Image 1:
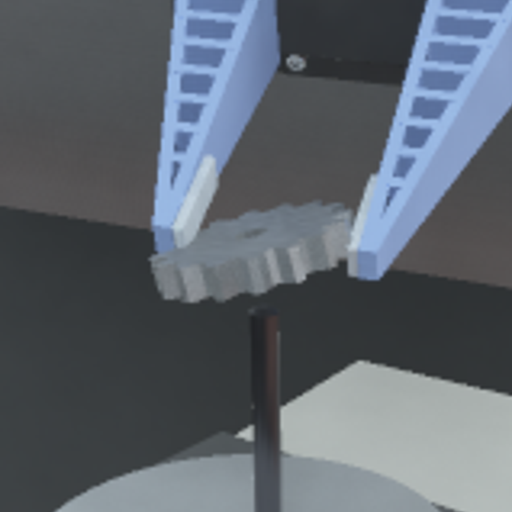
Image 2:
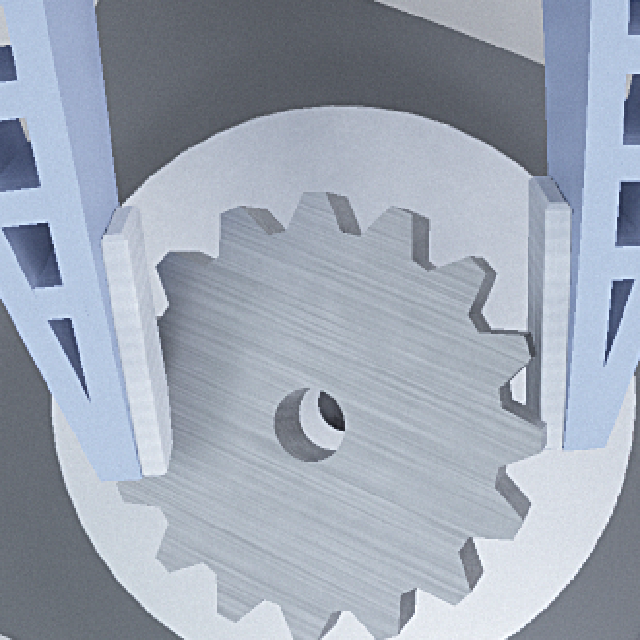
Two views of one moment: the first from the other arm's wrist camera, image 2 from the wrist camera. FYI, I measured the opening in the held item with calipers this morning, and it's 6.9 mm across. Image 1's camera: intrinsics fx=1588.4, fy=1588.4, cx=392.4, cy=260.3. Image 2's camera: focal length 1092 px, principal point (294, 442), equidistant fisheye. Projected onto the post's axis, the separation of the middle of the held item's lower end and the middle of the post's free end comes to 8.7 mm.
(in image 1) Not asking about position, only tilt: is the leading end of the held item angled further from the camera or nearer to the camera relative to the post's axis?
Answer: nearer
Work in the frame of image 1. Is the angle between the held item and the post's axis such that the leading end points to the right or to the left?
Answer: right
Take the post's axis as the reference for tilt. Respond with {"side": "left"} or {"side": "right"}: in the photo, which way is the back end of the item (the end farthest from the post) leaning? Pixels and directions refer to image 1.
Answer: {"side": "left"}
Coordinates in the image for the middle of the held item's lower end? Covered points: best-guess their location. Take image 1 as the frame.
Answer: (259, 266)
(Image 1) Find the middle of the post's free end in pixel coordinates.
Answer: (264, 305)
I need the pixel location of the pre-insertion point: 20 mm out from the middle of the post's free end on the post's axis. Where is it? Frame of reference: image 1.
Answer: (262, 214)
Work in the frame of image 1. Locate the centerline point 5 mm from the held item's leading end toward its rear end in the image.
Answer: (253, 243)
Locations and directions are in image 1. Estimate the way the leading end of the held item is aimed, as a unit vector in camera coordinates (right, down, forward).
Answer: [0.22, 0.94, 0.26]
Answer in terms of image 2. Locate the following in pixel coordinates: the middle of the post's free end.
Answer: (345, 404)
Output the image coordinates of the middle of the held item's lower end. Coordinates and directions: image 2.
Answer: (332, 415)
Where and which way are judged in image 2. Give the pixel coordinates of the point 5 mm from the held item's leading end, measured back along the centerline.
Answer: (316, 421)
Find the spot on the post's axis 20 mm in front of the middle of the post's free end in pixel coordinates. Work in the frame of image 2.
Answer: (334, 429)
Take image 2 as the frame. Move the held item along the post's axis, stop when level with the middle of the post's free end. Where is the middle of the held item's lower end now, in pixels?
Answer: (337, 405)
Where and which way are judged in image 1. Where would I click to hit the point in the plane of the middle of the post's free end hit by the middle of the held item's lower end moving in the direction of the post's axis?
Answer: (260, 305)
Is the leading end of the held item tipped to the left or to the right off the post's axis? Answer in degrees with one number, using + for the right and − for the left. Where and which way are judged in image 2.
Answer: 13.5
